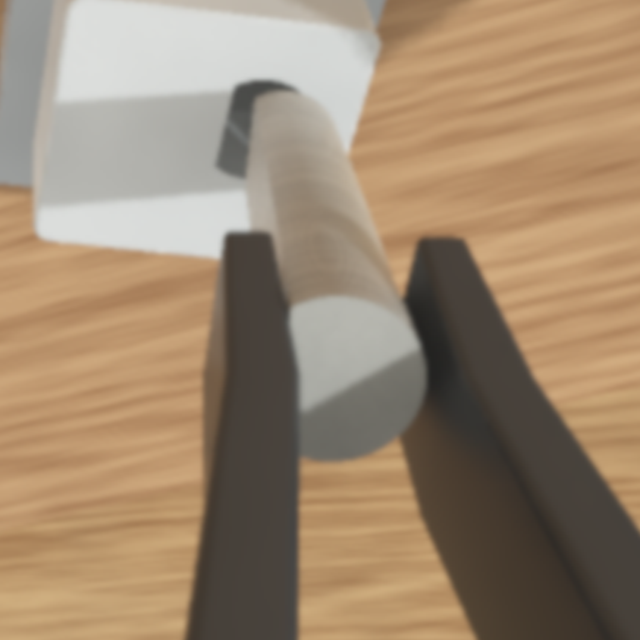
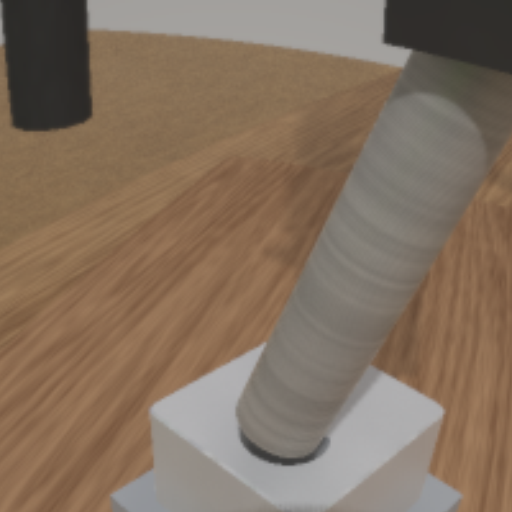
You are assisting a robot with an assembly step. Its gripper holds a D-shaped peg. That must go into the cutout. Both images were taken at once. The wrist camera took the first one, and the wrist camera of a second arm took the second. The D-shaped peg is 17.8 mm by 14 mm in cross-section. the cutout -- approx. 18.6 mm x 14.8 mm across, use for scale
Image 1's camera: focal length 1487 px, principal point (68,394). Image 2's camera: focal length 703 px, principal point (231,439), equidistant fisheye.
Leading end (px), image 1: (282,147)
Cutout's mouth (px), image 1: (257,130)
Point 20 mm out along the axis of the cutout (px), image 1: (272,201)
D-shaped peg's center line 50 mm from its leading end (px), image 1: (303,243)
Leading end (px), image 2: (278,421)
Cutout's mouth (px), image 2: (285,433)
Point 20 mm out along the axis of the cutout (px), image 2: (292,351)
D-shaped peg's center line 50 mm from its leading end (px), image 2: (398,207)
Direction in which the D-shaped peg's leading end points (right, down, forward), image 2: [-0.32, 0.63, 0.71]
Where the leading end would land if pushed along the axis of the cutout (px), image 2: (277,442)
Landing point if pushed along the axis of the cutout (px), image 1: (278,128)

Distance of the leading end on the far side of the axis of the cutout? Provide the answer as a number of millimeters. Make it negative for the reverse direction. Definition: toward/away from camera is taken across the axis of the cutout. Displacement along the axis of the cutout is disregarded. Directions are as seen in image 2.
-2.9

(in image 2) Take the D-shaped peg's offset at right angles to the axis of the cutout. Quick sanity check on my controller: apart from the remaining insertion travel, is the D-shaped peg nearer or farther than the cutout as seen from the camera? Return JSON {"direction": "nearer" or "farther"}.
{"direction": "nearer"}

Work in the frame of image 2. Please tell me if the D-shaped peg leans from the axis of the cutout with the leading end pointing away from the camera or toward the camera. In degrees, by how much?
Away, 4.9 degrees

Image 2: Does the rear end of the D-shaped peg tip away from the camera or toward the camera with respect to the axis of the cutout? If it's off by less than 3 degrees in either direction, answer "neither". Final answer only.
Toward

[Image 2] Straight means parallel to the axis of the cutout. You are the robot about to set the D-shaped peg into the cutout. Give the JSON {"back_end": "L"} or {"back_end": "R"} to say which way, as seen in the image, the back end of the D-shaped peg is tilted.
{"back_end": "R"}

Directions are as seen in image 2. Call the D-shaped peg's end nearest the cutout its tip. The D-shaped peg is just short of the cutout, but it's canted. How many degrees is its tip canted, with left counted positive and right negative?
+18.3°

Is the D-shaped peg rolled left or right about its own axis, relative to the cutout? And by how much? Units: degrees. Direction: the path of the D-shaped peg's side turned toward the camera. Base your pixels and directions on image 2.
Right, 5.1 degrees

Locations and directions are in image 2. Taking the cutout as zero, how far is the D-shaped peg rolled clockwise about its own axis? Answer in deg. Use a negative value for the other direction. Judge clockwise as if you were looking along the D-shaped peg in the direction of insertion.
-5.1
